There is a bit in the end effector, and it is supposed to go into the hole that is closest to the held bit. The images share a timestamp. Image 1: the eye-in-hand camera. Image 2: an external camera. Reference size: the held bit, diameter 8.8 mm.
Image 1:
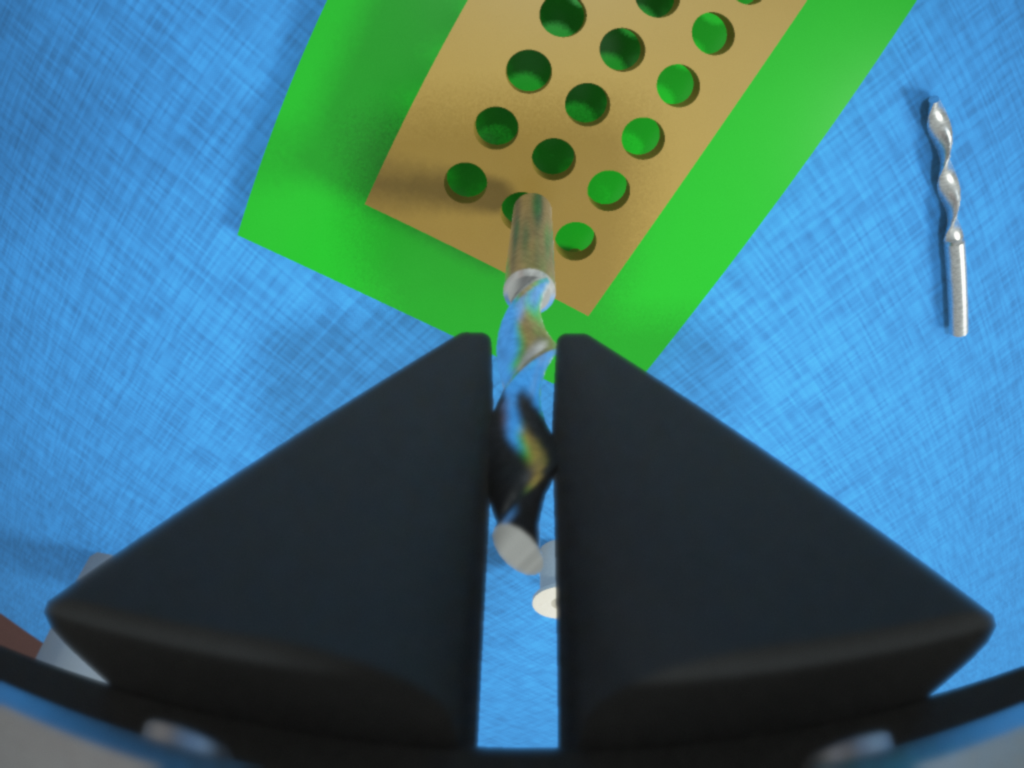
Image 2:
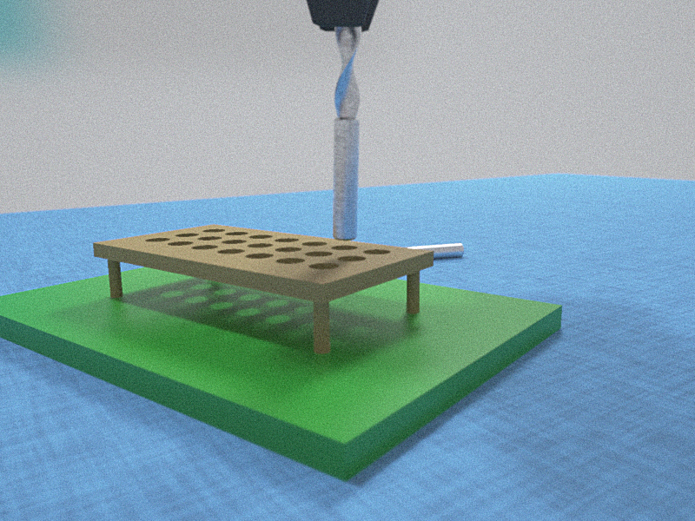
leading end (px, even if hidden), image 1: (532, 209)
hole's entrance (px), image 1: (521, 212)
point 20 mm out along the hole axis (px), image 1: (521, 241)
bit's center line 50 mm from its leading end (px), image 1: (528, 317)
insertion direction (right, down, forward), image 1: [0.02, -0.57, 0.82]
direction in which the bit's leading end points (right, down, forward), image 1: [0.04, -0.60, 0.80]
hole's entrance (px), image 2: (351, 258)
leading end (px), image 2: (344, 238)
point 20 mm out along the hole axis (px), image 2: (351, 202)
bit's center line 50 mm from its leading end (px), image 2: (347, 94)
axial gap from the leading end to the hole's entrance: 6.6 mm
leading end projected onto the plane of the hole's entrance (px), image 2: (345, 257)
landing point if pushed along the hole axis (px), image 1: (532, 201)

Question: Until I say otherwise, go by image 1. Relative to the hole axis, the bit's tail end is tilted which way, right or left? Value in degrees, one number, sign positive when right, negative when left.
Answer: -1

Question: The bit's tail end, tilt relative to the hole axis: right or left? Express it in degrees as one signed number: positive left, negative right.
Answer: 1

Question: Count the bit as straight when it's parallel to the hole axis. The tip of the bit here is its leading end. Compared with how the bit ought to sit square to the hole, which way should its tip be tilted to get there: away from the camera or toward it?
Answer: Away from the camera

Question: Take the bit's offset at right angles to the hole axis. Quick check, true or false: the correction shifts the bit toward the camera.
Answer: False

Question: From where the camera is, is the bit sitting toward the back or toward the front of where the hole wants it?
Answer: front
